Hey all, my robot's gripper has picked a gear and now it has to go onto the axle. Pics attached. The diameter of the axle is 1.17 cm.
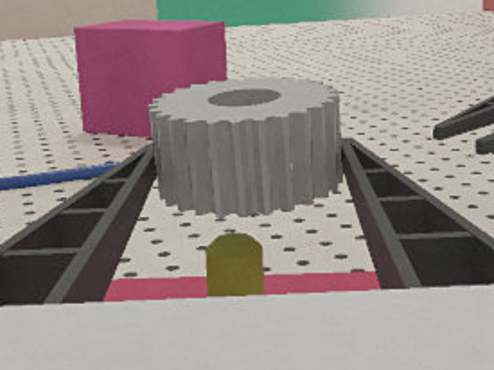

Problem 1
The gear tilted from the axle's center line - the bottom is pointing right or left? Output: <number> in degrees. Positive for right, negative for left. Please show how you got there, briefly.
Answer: Bottom at (251, 183)
10 mm back along its center line: (247, 134)
If it were straight, that would be at (249, 133)
The difference has a component of 2.0 px left
At about 5.15 px/mm, that's 2.0 / 5.15 = 0.4 mm
Its top leans asin(0.4 / 10) = 2° that way, so its bottom points right
So: 2
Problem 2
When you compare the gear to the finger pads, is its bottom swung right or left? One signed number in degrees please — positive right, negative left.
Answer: 2
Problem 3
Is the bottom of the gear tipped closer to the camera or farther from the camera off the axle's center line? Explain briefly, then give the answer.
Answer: Bottom at (251, 183)
10 mm back along its center line: (247, 134)
If it were straight, that would be at (249, 133)
The difference has a component of 0.6 px closer to the camera
At about 1.15 px/mm, that's 0.6 / 1.15 = 0.5 mm
Its top leans asin(0.5 / 10) = 3° that way, so its bottom points farther from the camera
So: farther
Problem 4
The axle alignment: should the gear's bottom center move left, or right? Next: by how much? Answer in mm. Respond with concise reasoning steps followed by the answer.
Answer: Bottom at (251, 183), axle at (233, 239)
Gap along the axis ≈ 11.9 mm
Pushed straight on, it lands at (253, 239)
Its miss has a component of 20.4 px right
Scale that way ≈ 4.98 px/mm
Offset = 20.4 / 4.98 = 4.1 mm
So: 4.1 mm left
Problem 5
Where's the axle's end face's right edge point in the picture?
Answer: (252, 238)
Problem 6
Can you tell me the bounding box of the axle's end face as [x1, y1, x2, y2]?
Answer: [214, 232, 252, 245]
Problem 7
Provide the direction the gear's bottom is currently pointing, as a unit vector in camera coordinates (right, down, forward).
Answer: [0.06, 0.96, 0.29]
